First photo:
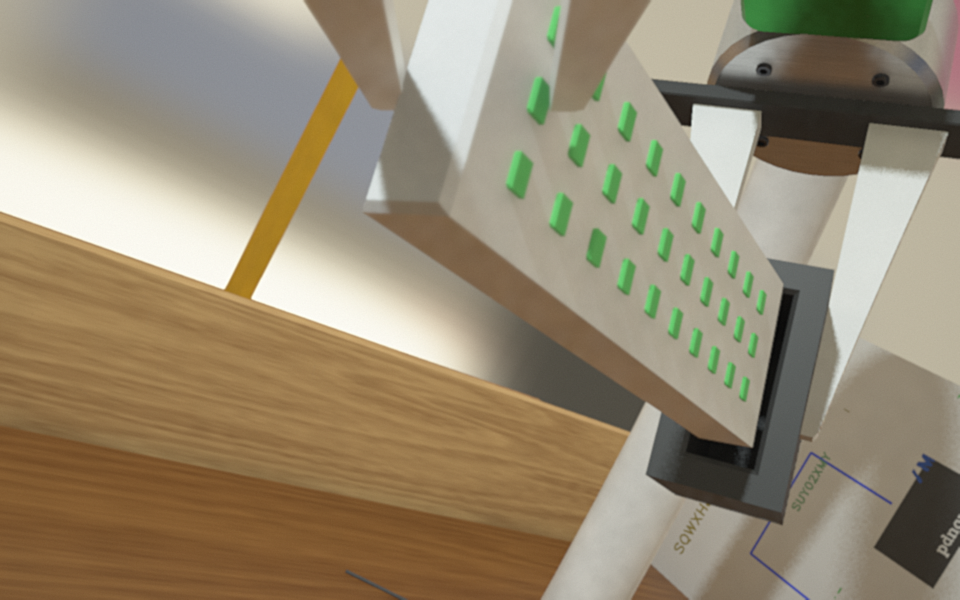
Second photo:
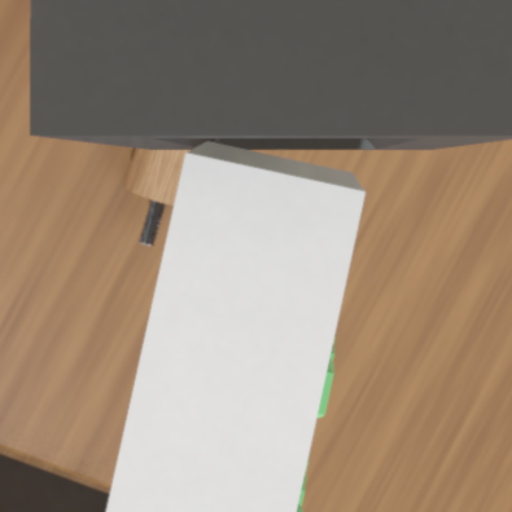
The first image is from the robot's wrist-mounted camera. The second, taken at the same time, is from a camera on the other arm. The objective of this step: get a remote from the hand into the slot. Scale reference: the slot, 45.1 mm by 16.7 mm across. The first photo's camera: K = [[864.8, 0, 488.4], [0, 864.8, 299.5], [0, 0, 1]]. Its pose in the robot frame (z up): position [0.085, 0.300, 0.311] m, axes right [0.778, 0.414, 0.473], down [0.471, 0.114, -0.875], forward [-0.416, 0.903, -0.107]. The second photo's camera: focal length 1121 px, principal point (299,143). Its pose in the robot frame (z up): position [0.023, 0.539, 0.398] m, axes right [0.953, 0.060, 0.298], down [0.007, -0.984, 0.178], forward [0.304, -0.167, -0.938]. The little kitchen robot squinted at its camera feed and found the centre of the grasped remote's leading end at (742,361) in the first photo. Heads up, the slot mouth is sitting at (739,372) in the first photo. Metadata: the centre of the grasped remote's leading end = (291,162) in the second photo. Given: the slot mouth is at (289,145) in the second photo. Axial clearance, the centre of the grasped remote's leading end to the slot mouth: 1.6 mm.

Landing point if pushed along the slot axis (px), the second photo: (291,144)
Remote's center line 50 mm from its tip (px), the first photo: (678,294)
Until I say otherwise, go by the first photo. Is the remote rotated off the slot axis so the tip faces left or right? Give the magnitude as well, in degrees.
Right, 12 degrees
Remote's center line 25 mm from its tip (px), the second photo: (231,438)
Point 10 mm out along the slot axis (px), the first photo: (737,363)
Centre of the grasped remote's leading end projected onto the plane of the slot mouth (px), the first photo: (743,363)
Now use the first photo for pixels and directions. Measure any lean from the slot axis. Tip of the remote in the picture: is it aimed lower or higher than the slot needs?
lower
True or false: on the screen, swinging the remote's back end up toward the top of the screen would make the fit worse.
True
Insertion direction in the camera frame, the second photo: [0.00, -1.00, 0.02]
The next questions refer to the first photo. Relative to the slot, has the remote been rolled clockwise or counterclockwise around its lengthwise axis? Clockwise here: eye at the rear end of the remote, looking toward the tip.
Counterclockwise
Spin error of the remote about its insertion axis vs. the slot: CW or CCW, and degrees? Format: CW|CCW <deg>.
CCW 2
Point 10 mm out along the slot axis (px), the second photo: (289,254)
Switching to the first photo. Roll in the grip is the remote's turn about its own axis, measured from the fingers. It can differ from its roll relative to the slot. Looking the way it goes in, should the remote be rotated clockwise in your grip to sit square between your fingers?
No
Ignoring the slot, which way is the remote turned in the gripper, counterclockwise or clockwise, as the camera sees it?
It's turned clockwise in the gripper.
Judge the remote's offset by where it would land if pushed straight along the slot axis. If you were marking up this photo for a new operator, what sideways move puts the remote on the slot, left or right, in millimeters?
Left, 0.9 mm
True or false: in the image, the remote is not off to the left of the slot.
True
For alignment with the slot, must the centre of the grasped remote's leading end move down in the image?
Yes
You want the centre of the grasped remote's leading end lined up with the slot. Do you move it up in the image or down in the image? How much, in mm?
Down, 2.2 mm
